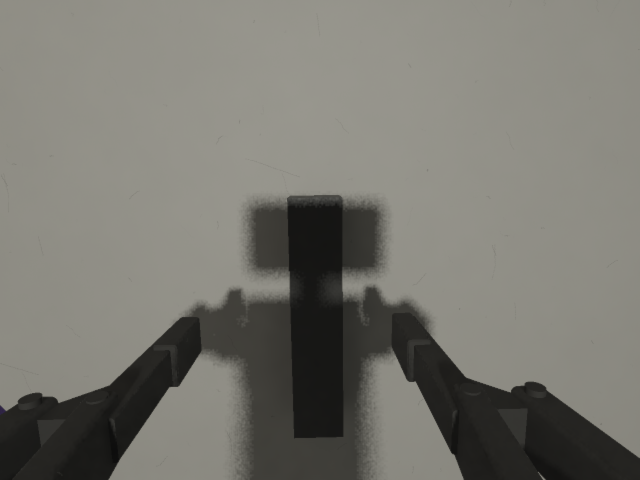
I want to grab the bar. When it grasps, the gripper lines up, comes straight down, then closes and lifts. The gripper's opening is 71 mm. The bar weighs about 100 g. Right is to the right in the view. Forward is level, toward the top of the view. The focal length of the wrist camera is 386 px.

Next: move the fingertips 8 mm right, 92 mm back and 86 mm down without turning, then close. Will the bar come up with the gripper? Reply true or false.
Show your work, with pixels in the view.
Open fingertips: [260, 417] and [373, 414]
Their height above the table: 13 mm
Way in: clear.
The fingers overlap it by 13 mm from their tips.
Width at the pads: 29 mm
Once gripped, the pads press on it head-on.
Weight: about 100 g
Center of mass: [316, 315], 66 mm horizontally from the middle of where it's gripped
The pads can hold that.
Answer: true

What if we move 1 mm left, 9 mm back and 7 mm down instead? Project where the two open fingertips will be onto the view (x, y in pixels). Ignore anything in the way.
[203, 349] and [384, 345]

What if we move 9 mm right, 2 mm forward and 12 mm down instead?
[233, 317] and [408, 313]

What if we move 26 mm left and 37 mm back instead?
[138, 426] and [321, 422]

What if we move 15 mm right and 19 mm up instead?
[230, 358] and [448, 353]
